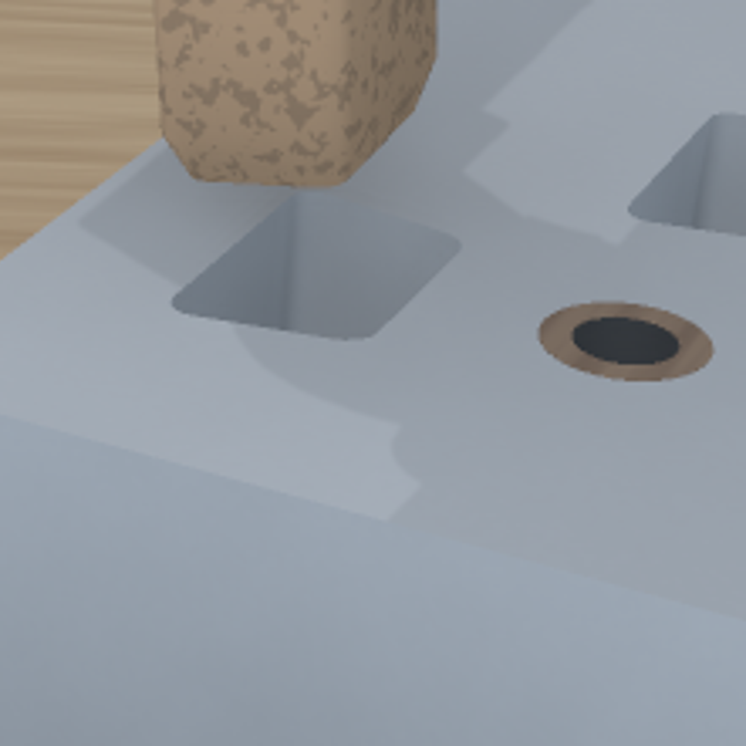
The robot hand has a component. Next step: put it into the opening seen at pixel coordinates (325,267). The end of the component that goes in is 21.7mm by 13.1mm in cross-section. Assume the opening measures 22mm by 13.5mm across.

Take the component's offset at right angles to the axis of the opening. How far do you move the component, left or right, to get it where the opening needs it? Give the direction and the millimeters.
1.9 mm right

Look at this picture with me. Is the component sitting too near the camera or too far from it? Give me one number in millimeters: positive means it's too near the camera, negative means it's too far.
-14.9 mm

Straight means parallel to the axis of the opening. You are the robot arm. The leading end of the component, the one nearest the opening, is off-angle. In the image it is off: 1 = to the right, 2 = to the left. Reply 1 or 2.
1

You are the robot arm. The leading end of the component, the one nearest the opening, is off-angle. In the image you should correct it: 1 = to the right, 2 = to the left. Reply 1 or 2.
2

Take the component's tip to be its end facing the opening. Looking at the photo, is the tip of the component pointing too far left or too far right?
It's pointing too far right.
